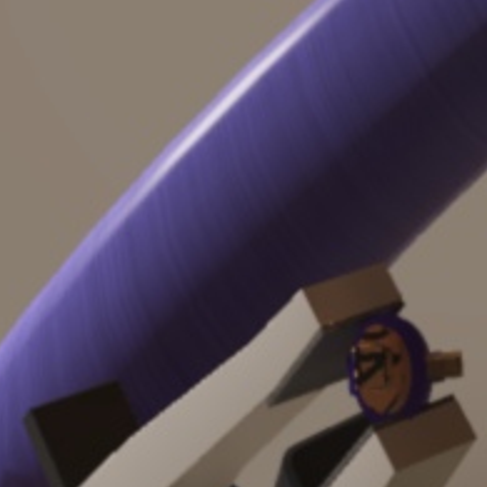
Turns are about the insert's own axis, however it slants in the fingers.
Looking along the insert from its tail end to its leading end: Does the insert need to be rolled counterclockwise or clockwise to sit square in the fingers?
clockwise
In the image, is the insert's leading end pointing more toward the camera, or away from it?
toward
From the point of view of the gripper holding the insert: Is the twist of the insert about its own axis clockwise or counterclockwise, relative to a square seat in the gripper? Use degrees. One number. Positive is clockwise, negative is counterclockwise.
-24.4
